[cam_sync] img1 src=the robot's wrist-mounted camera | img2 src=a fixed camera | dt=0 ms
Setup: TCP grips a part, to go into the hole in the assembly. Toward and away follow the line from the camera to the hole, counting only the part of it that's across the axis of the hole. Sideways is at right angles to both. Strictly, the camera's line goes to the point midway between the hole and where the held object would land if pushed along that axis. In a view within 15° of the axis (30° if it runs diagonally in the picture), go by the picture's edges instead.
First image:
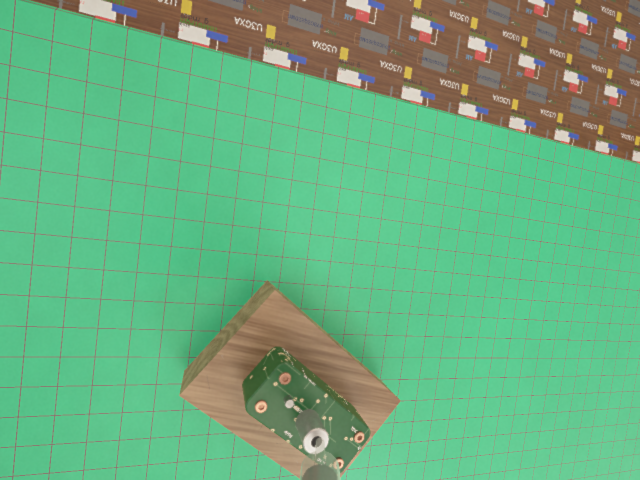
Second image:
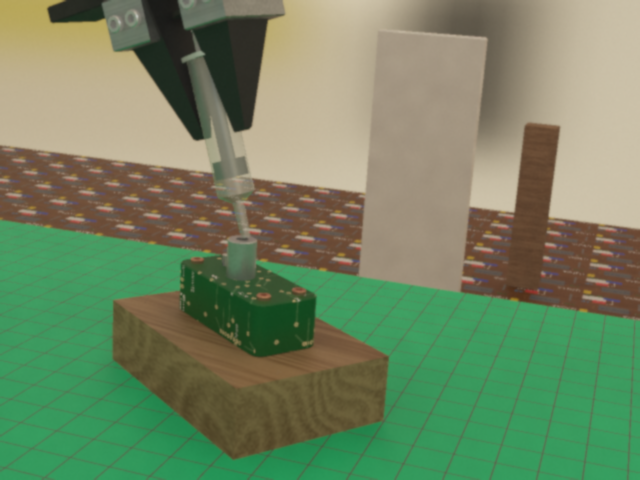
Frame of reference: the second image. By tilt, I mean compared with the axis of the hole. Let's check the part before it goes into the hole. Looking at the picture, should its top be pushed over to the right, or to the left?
Right
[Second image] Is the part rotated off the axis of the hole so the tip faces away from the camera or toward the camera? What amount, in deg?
Toward, 9°
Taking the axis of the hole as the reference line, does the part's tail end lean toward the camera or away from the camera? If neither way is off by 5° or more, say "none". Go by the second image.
Away
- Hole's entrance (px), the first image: (316, 441)
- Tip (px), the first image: (320, 441)
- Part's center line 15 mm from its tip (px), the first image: (320, 468)
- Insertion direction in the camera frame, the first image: [-0.29, -0.08, 0.95]
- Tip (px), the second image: (246, 237)
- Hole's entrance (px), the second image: (242, 238)
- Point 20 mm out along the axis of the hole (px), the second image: (245, 182)
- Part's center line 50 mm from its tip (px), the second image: (213, 93)
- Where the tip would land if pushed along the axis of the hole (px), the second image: (245, 239)
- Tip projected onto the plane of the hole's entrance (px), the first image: (319, 440)
